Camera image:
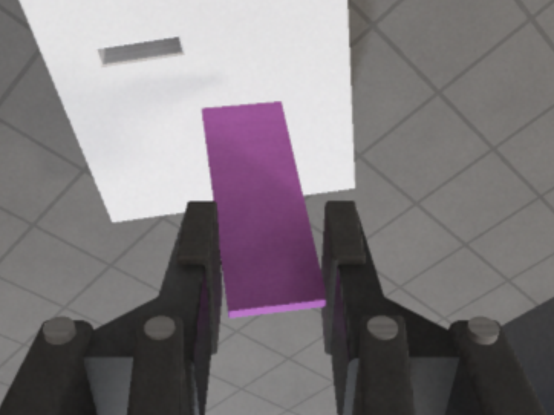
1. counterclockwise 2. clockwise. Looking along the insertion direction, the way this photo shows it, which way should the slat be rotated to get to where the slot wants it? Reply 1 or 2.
1
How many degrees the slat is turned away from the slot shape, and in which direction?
7.5° clockwise
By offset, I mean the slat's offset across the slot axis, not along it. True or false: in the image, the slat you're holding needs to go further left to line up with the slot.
True
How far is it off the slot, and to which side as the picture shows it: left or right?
25.1 mm to the right
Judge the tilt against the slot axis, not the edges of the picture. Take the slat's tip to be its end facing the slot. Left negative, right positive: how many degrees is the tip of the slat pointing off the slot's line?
-5.9°
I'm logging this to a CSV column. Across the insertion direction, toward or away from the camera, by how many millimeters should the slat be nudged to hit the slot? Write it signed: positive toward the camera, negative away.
3.4
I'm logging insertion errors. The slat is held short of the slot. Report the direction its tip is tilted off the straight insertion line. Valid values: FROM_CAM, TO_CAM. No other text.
TO_CAM
